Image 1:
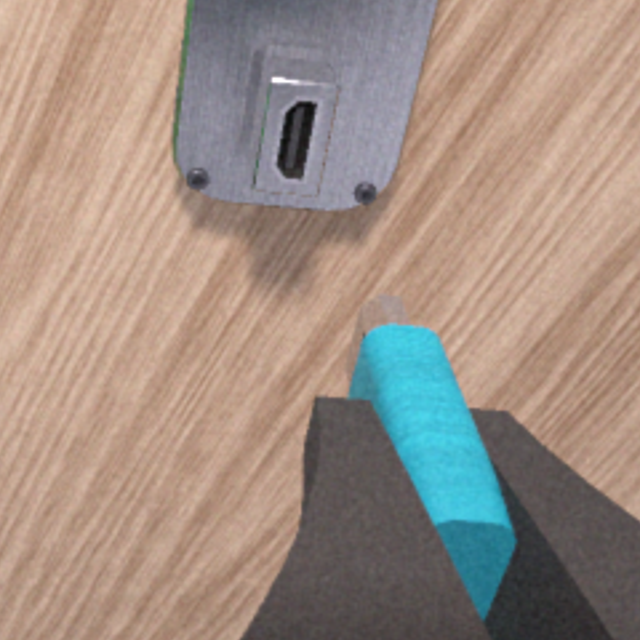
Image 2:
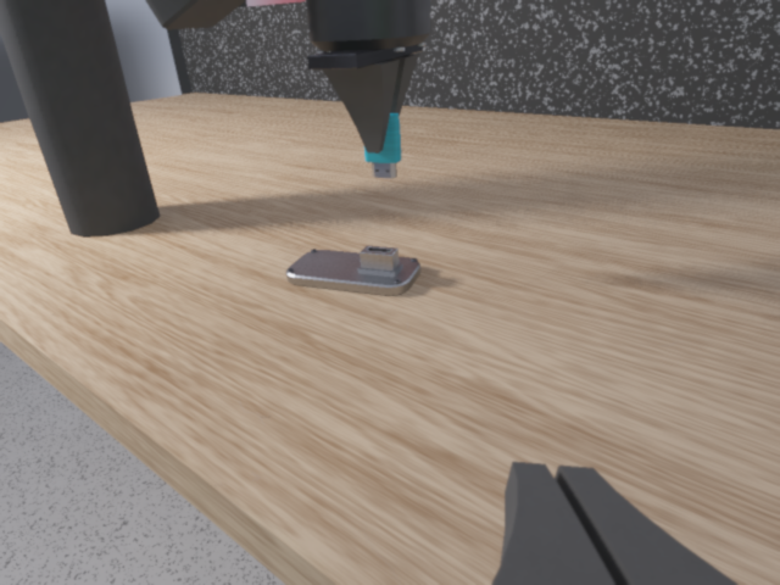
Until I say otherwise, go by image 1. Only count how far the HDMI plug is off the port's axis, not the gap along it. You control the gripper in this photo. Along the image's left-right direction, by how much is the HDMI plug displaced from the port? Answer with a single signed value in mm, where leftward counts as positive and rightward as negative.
-2 mm

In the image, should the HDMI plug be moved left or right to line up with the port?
Left

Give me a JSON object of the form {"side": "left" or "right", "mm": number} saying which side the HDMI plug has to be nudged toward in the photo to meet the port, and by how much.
{"side": "left", "mm": 2}

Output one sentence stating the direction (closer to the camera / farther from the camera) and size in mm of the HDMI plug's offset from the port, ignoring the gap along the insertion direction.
The HDMI plug is 6 mm farther from the camera.
